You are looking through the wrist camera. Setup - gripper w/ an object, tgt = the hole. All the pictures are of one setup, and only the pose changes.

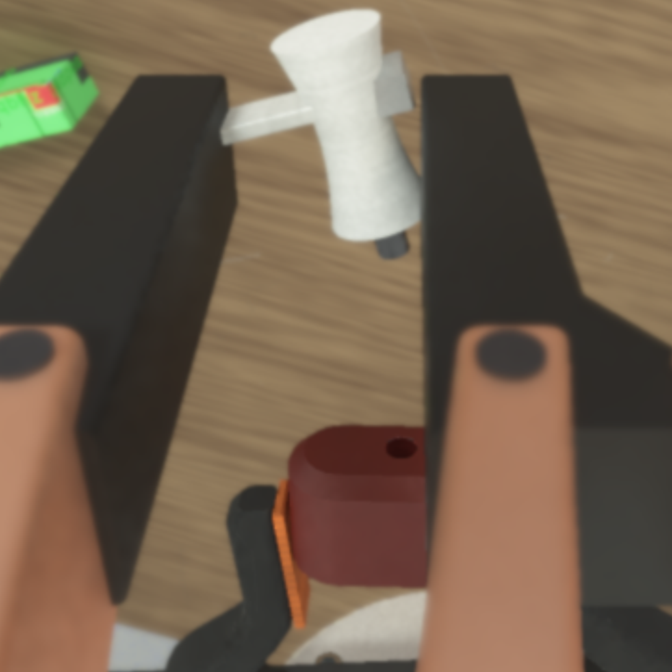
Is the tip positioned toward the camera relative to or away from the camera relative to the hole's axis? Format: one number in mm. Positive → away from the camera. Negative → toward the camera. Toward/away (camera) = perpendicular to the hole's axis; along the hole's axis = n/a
-0.8
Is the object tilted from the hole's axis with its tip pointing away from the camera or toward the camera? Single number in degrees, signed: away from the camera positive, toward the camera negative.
-1
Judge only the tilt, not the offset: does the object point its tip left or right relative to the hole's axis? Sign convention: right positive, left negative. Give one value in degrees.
15
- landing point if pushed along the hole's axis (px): (395, 451)

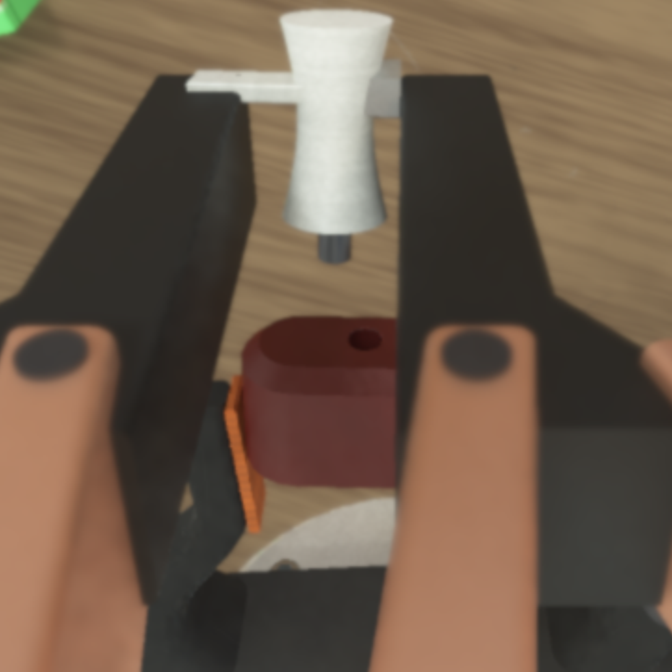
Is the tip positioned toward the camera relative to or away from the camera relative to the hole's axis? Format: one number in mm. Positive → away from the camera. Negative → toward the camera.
1.2
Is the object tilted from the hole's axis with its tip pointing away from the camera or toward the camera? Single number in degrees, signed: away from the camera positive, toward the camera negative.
-12
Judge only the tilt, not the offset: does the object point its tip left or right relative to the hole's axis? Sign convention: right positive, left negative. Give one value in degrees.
-1
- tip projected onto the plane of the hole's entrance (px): (335, 332)

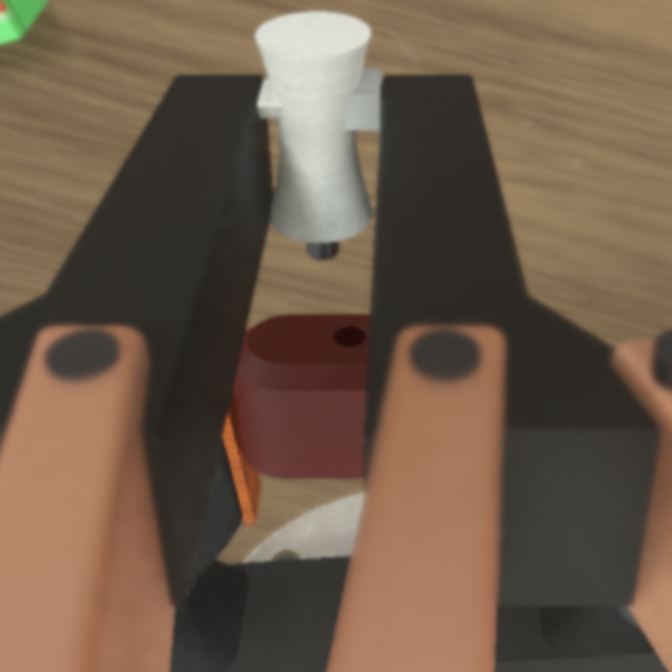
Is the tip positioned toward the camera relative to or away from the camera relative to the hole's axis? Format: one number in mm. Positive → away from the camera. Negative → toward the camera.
0.3
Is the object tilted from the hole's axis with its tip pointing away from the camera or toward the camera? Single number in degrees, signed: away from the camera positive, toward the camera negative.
0
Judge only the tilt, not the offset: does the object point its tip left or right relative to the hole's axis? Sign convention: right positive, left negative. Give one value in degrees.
0
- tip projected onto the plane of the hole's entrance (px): (327, 335)

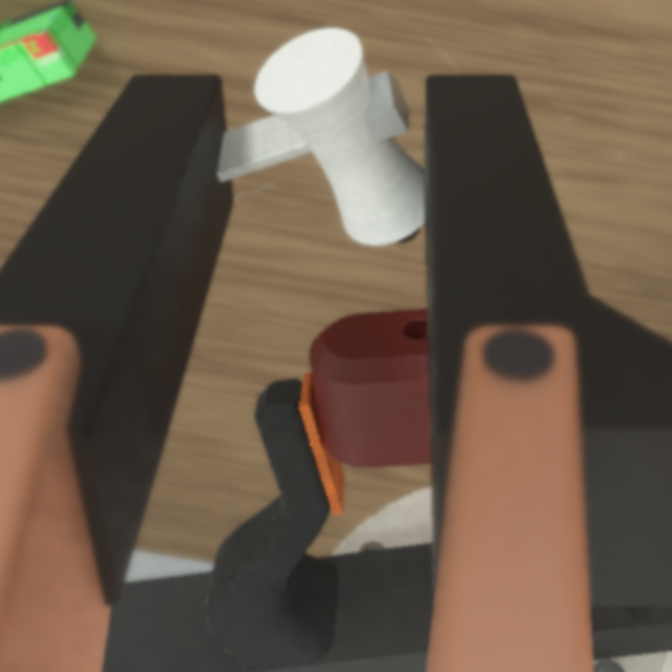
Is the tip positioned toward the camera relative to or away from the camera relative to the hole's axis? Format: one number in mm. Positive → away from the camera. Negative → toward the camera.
-2.9
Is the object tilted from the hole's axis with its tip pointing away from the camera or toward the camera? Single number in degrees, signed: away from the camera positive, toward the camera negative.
16
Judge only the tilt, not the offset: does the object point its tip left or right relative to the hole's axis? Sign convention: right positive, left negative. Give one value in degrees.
17
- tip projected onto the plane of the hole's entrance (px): (417, 344)
